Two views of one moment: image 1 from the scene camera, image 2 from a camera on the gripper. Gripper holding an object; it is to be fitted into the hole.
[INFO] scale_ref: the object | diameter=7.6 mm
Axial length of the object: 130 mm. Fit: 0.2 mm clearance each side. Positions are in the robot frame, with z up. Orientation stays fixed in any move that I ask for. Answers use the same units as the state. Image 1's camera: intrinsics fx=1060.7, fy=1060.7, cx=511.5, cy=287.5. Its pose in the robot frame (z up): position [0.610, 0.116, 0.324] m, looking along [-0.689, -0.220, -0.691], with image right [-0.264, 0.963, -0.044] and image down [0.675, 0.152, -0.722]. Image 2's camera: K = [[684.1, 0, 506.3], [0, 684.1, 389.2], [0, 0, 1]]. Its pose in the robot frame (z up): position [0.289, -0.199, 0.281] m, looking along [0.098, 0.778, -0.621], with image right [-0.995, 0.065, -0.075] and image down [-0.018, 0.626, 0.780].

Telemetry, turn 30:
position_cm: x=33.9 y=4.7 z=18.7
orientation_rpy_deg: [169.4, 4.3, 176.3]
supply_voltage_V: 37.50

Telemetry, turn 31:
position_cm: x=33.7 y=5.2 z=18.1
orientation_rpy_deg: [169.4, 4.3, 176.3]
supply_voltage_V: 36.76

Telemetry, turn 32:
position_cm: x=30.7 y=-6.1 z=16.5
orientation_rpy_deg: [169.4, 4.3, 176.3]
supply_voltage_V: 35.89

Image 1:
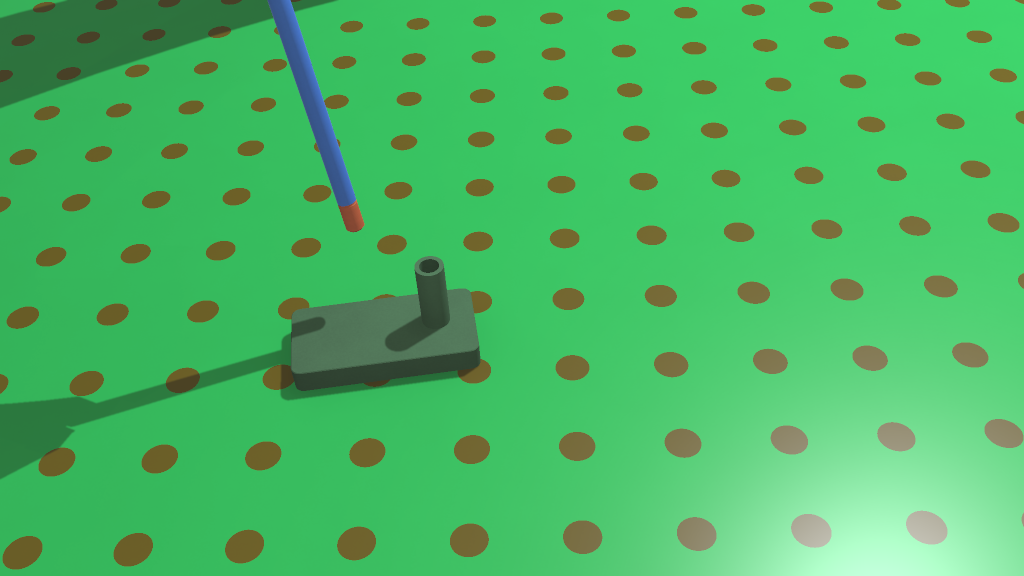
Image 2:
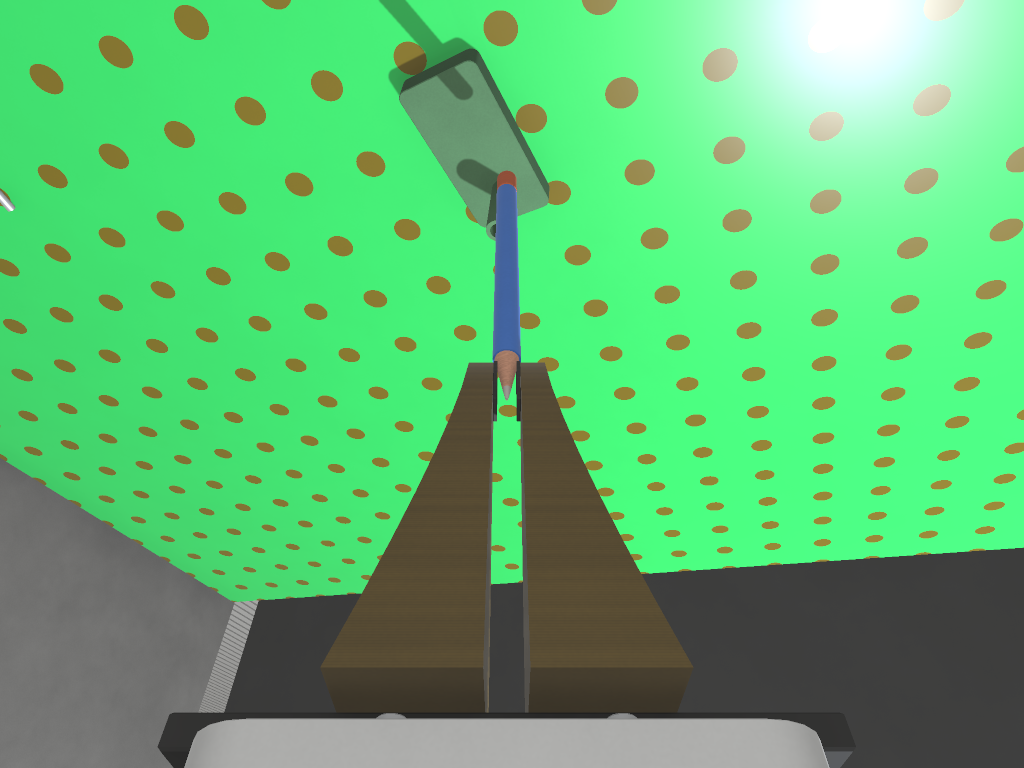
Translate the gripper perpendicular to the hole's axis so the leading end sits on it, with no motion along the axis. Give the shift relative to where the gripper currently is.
x=0.6 y=3.2 z=0.0
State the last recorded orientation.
[169.4, 4.3, 176.3]
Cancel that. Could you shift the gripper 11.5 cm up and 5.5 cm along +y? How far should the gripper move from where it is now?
x=0.0 y=5.5 z=11.5
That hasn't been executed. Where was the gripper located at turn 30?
x=33.9 y=4.7 z=18.7
